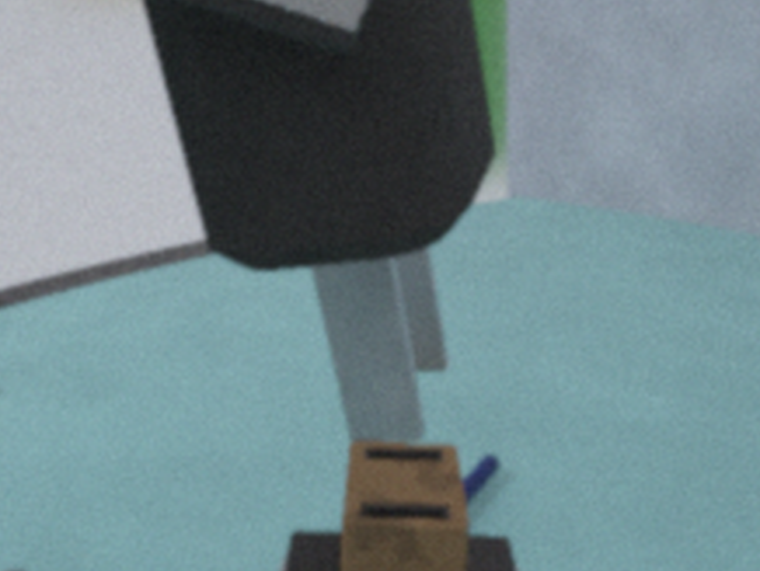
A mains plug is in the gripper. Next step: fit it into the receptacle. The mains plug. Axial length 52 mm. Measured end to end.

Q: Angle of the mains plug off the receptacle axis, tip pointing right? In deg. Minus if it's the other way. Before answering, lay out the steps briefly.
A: Tip at [403, 403]
30 mm back along its center line: [337, 72]
If it were straight, that would be at [413, 64]
The difference has a component of 74.3 px left
At about 12.61 px/mm, that's 74.3 / 12.61 = 5.9 mm
Its back end leans asin(5.9 / 30) = 11° that way, so its tip points right
=> 11
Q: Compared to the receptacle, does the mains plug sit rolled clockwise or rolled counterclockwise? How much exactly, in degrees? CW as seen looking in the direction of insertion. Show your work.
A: Across its tip, its midline runs from [369, 405] to [437, 401]
Matched to the receptacle, that would run from [368, 408] to [438, 397]
So it's rolled about 12° clockwise
=> clockwise, 12°
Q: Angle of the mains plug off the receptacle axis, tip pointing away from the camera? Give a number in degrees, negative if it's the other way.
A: 8
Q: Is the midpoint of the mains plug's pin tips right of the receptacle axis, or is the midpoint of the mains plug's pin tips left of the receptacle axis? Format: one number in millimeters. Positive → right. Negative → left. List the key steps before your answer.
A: Tip at [403, 403], receptacle at [404, 480]
Gap along the axis ≈ 7.7 mm
Pushed straight in, it lands at [400, 480]
Its miss has a component of 3.8 px left
Scale that way ≈ 10.75 px/mm
Offset = 3.8 / 10.75 = 0.4 mm
=> -0.4
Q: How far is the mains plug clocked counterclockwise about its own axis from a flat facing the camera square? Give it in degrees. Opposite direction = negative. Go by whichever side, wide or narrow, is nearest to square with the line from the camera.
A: -16
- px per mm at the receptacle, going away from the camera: 4.4
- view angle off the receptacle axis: 66°
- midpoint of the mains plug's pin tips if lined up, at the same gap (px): [407, 403]
